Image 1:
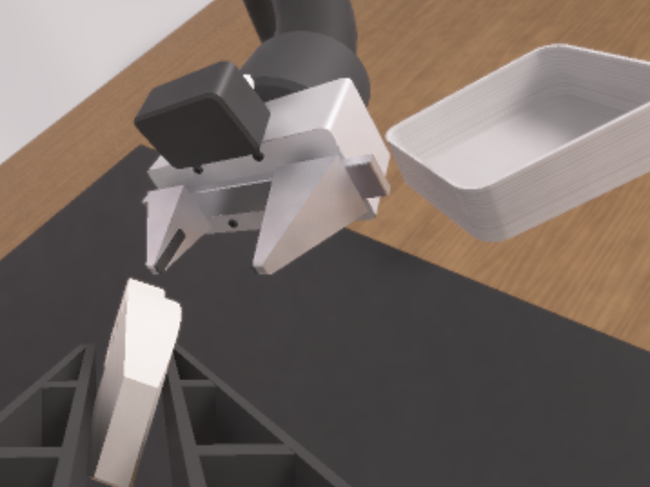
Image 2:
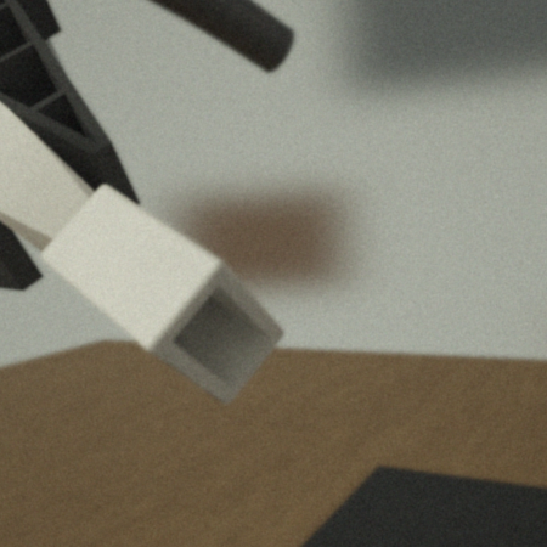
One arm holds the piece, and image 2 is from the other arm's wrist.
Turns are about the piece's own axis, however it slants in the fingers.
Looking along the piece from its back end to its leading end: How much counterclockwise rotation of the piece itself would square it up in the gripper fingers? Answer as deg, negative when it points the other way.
+18
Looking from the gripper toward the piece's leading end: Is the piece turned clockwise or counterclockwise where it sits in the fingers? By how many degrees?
18° clockwise
